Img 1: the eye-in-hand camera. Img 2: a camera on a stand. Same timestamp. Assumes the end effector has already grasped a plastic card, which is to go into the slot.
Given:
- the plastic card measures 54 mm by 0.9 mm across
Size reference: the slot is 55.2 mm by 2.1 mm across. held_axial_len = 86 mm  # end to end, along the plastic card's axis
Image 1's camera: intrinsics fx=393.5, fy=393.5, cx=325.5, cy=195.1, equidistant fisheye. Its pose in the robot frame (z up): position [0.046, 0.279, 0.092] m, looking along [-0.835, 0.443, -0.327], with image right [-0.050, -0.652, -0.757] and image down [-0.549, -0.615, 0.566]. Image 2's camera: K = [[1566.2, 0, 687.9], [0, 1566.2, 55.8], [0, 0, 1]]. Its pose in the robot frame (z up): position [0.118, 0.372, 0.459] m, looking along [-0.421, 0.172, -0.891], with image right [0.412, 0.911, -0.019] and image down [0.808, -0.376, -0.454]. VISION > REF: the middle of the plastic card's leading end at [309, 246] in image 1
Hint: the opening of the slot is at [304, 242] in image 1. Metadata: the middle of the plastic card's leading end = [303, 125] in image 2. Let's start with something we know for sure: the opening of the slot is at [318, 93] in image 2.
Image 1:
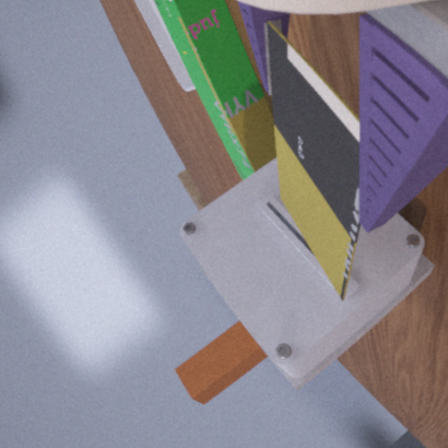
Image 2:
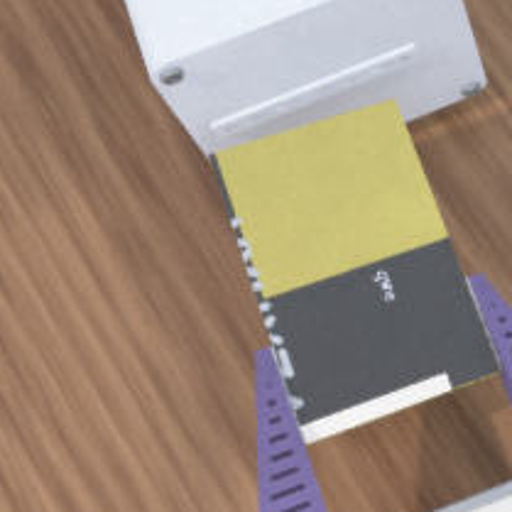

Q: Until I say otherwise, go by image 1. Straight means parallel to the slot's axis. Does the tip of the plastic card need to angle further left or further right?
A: Further right
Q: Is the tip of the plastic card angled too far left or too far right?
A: Too far left
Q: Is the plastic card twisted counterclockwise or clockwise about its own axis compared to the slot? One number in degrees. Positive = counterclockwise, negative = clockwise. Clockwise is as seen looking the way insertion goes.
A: -12
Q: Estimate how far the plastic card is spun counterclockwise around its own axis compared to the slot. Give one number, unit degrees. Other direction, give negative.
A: -12
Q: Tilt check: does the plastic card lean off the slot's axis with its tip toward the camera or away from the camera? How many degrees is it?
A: toward, 2°
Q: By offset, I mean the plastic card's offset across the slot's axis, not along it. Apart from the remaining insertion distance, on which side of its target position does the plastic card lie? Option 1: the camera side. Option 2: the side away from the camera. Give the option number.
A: 1
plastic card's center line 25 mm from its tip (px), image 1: [310, 211]
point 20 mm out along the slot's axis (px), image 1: [299, 219]
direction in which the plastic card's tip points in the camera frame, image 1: [-0.04, 0.59, 0.80]
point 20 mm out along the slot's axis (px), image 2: [340, 151]
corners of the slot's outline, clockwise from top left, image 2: [226, 128], [406, 56], [408, 59], [228, 131]
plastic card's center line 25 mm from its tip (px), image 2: [331, 204]
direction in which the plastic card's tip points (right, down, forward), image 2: [-0.40, -0.86, 0.33]
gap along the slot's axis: 8.9 mm
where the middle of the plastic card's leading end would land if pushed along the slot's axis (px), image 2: [293, 100]
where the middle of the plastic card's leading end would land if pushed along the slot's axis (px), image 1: [311, 255]
